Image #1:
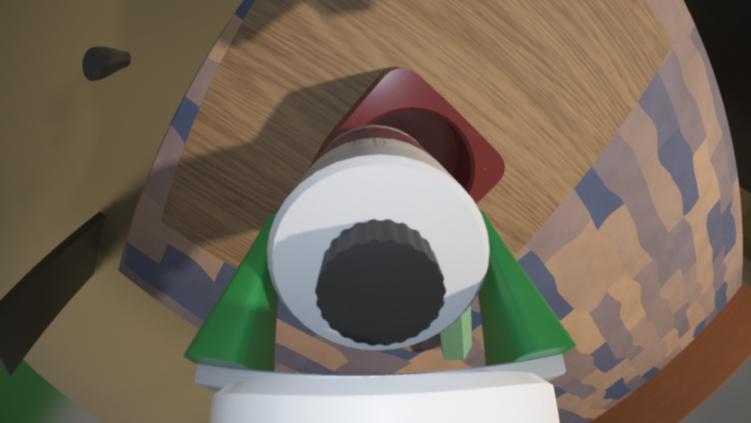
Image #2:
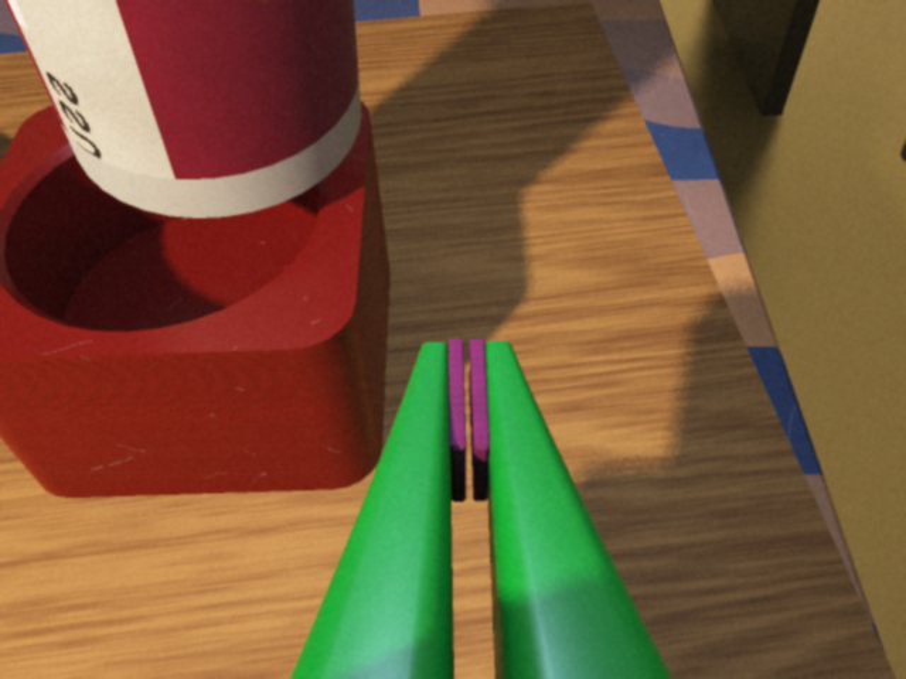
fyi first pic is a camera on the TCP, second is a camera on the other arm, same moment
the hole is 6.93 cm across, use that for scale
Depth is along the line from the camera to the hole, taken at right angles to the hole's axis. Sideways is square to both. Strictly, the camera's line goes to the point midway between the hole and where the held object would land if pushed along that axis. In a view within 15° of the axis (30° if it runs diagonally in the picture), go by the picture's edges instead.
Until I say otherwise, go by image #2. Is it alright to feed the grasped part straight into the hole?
Not yet. Tilt the grasped part's rear end 6° away from the viewer, pivoting on its leading end. Move the grasped part 18.1 mm to the left and 8.1 mm toward the viewer. Then guide it straight in.
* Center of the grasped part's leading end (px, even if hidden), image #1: (374, 186)
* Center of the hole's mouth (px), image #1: (410, 174)
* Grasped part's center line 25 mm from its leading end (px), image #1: (375, 202)
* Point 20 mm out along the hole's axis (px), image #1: (415, 188)
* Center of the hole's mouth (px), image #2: (163, 205)
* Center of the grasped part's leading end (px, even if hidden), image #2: (221, 120)
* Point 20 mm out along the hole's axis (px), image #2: (133, 131)
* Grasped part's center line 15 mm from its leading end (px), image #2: (207, 63)
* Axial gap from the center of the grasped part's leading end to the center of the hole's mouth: 12.0 mm
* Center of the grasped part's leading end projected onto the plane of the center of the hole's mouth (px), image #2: (234, 162)
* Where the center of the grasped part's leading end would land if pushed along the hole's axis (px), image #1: (374, 177)
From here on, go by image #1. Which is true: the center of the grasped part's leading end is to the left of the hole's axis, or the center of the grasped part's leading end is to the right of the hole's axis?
Left
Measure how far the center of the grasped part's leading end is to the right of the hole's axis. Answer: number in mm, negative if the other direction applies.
-19.8
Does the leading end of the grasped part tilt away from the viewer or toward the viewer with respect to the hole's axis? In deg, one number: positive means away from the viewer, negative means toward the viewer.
6
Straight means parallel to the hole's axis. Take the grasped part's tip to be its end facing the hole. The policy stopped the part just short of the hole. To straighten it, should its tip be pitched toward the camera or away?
Its tip should be pitched toward the camera.
